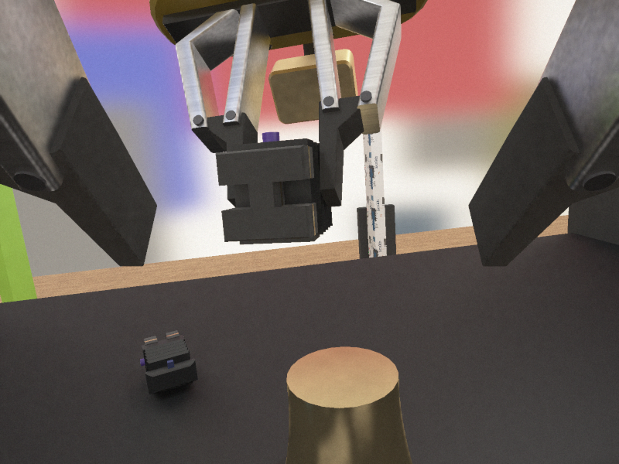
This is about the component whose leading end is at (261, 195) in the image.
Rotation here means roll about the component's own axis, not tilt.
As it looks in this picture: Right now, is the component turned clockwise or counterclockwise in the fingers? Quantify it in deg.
Clockwise, 2°
